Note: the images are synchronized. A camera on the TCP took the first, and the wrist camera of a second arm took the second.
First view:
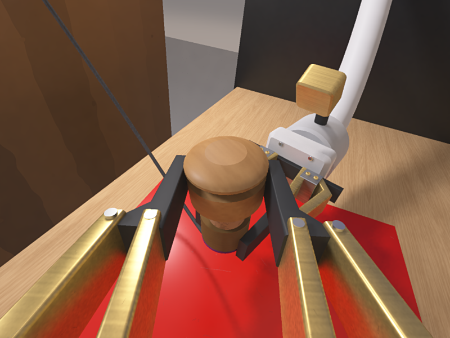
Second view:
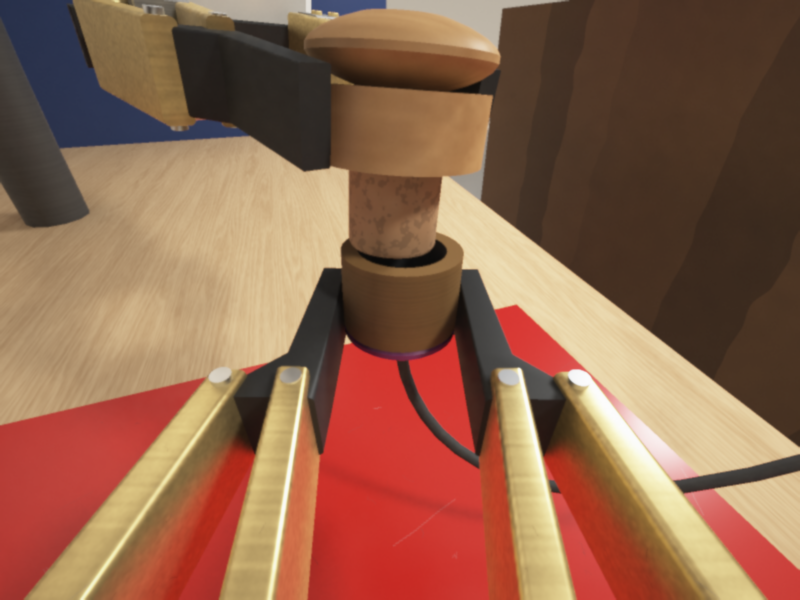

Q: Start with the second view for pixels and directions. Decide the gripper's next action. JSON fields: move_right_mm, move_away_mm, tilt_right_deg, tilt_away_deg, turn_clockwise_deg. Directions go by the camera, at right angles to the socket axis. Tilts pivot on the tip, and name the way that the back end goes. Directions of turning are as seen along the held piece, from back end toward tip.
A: {"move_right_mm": 3.2, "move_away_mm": -2.5, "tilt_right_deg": -2, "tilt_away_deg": -2, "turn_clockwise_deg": 0}
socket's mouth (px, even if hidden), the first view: (225, 210)
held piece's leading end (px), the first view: (226, 214)
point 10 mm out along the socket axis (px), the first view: (226, 201)
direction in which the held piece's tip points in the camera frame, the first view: [0.02, 0.74, 0.67]
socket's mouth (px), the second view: (402, 248)
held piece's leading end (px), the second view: (391, 242)
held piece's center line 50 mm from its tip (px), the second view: (403, 43)
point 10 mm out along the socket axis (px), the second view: (403, 215)
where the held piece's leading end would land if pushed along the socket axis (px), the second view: (391, 244)
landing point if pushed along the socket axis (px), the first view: (226, 215)
